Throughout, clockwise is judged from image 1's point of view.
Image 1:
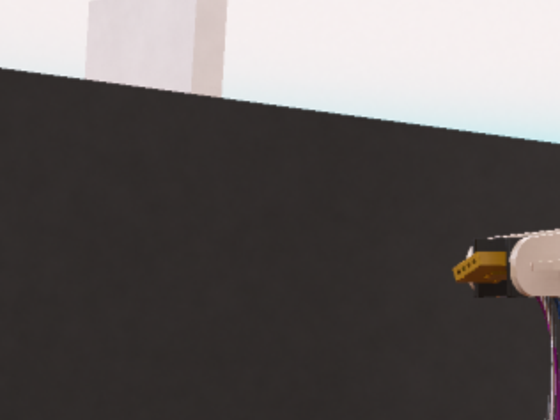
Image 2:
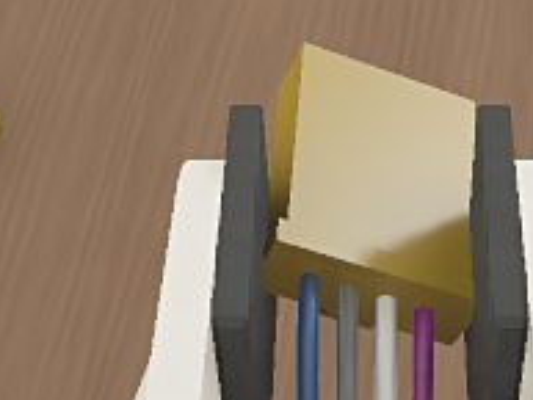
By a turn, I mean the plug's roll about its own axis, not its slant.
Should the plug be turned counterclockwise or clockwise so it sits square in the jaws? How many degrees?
Clockwise, 24°
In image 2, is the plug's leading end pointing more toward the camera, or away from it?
Away
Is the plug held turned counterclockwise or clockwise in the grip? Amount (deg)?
Counterclockwise, 24°
